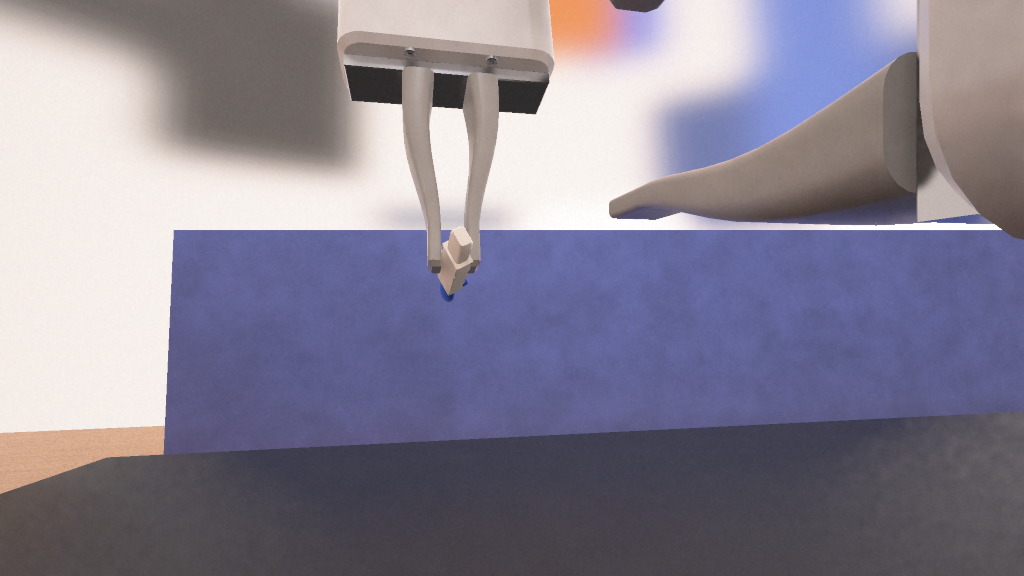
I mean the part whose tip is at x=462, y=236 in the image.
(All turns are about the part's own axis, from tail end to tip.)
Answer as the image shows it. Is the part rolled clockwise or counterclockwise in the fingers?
Counterclockwise
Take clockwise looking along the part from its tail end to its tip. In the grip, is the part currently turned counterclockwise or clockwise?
Clockwise
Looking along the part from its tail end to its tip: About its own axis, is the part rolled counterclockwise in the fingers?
No
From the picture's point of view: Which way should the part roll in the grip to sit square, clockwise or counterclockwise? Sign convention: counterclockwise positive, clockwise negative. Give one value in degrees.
-27
